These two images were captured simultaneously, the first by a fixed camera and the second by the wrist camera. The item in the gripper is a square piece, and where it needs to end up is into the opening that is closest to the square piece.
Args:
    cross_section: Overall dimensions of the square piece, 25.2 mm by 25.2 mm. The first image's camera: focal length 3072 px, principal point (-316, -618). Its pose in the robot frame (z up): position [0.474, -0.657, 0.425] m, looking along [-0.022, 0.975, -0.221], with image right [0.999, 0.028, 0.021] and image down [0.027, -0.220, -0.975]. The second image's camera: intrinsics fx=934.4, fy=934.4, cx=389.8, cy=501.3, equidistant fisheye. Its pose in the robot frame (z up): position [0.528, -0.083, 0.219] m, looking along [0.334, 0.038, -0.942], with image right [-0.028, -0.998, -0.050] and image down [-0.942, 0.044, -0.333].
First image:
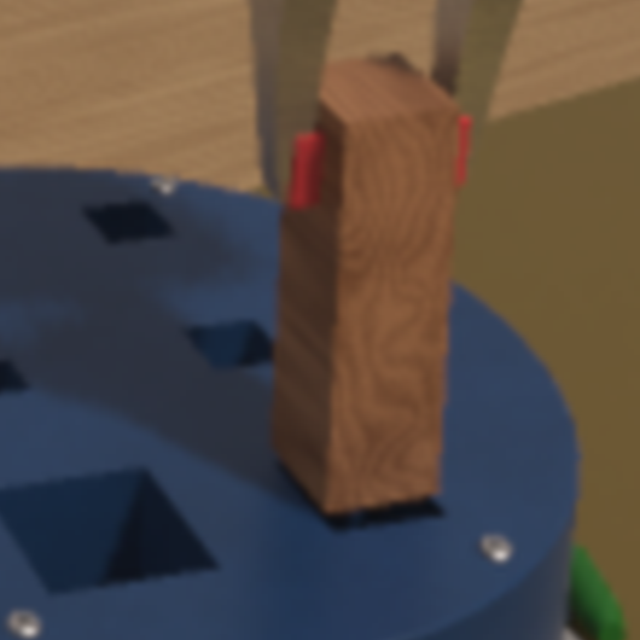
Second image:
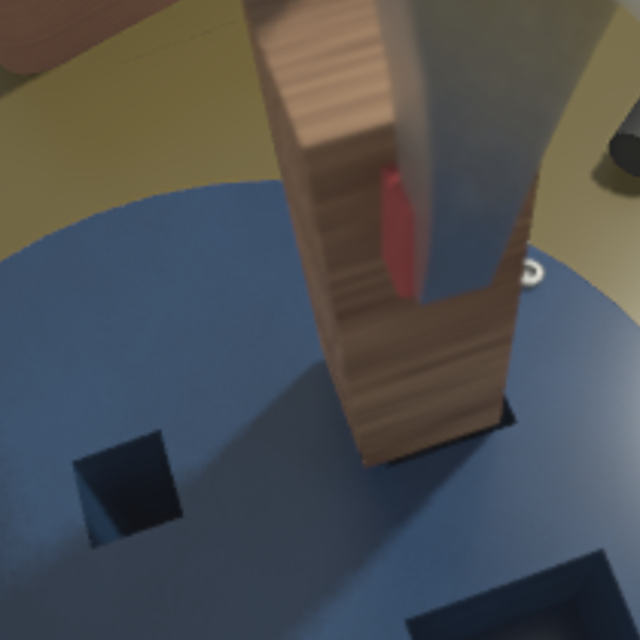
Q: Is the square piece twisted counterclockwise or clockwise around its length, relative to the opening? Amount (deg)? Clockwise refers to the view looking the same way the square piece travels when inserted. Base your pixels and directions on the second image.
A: 0.0°
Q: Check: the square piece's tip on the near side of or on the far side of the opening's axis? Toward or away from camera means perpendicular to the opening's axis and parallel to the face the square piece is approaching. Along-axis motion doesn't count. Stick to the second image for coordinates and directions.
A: near side
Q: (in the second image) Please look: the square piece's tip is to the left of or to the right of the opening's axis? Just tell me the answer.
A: left
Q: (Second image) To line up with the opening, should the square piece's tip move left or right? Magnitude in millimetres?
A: 3.0 mm right
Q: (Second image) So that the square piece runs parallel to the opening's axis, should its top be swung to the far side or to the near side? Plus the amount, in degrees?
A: 1.4° to the far side
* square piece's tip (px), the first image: (353, 469)
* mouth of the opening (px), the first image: (359, 488)
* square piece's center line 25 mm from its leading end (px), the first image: (358, 360)
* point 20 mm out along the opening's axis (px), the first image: (366, 401)
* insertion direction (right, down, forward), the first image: [-0.02, 0.98, 0.22]
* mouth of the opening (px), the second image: (425, 385)
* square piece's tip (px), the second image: (408, 384)
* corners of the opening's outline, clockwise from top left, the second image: (336, 349), (465, 307), (518, 423), (381, 470)
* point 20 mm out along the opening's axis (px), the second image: (423, 330)
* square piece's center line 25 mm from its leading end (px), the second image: (404, 316)
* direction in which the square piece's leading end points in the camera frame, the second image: [0.04, 0.31, 0.95]
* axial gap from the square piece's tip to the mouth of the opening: 2.5 mm
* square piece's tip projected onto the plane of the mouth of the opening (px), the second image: (409, 390)
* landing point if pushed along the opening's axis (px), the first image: (352, 480)
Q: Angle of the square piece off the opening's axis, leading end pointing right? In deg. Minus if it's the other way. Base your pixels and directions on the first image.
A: 1.2
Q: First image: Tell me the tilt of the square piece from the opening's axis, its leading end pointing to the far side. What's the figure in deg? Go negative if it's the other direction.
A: 0.7
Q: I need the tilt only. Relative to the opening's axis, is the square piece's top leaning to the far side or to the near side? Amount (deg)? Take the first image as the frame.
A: 0.7° to the near side
